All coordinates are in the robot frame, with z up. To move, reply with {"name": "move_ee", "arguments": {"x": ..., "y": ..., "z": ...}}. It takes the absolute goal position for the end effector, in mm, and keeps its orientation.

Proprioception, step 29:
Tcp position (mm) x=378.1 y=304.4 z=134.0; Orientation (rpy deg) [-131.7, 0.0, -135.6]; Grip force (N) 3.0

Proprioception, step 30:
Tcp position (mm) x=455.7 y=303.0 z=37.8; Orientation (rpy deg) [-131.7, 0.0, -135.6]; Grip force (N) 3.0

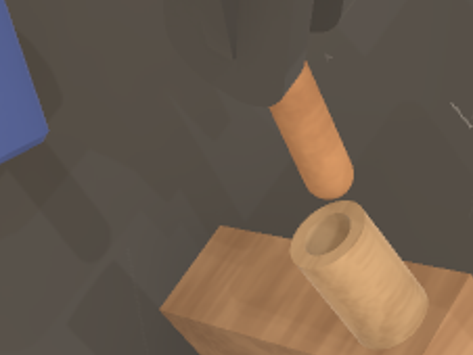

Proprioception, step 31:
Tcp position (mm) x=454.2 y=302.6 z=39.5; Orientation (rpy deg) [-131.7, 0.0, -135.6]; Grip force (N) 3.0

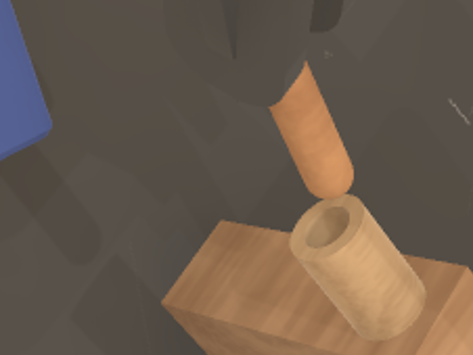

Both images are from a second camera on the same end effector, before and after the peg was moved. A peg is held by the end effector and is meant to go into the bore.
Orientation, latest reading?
[-131.7, 0.0, -135.6]
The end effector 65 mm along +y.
{"name": "move_ee", "arguments": {"x": 454.2, "y": 367.6, "z": 39.5}}
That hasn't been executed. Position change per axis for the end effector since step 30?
x=-1.5 y=-0.4 z=1.7
